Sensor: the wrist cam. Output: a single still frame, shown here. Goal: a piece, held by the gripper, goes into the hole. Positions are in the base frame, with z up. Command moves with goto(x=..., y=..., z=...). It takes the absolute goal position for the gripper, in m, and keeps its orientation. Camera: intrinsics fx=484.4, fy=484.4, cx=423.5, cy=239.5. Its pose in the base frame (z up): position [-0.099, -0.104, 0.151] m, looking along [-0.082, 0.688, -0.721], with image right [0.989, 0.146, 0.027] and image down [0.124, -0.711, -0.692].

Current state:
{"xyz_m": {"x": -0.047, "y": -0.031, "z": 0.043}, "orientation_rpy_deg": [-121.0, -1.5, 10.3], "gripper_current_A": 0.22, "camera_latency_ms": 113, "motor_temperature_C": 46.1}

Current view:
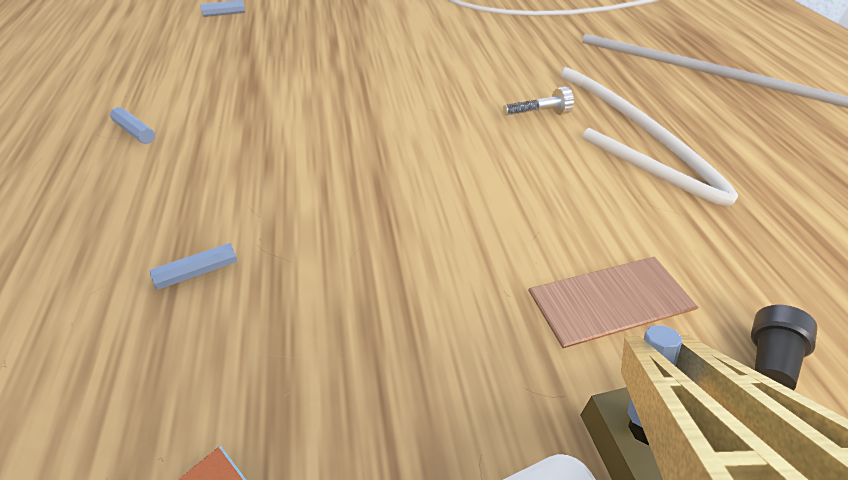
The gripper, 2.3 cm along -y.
goto(x=-0.047, y=-0.054, z=0.043)
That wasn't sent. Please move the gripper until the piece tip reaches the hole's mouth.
goto(x=-0.046, y=-0.033, z=0.040)
